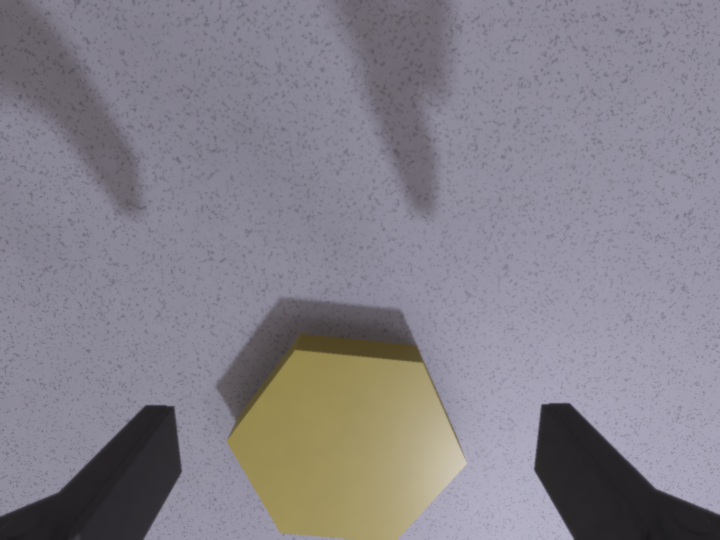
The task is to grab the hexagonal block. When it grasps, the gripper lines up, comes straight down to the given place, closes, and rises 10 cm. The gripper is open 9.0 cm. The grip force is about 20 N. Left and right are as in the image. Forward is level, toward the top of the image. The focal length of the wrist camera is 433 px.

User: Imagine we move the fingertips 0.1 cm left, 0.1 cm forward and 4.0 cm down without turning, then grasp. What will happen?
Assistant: The fingers miss it, and close on air.

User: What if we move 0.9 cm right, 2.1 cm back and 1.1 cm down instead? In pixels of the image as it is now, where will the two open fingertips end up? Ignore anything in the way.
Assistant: (232, 481) and (545, 479)

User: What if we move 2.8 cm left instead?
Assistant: (68, 439) and (427, 437)

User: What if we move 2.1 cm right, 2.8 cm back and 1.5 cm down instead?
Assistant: (279, 489) and (578, 488)
